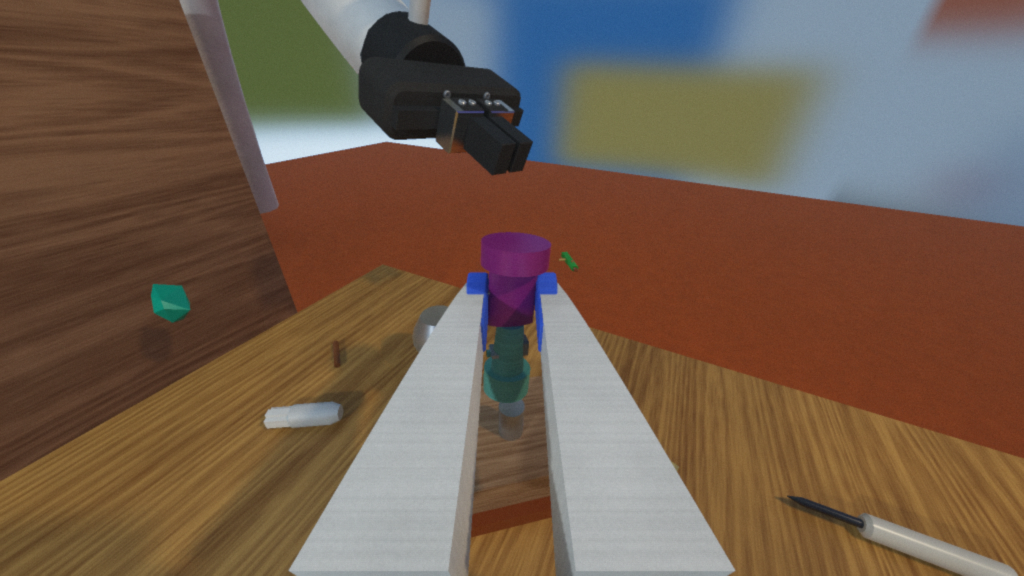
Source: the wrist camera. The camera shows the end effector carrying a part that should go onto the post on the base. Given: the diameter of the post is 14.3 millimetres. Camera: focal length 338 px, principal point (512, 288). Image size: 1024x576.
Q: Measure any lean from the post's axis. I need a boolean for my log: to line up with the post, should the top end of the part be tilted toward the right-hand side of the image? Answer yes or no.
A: no

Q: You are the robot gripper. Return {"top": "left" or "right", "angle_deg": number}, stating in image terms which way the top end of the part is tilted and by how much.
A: {"top": "right", "angle_deg": 2}

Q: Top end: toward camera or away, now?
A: away

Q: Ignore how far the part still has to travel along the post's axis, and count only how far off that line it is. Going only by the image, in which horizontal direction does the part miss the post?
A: Leftward
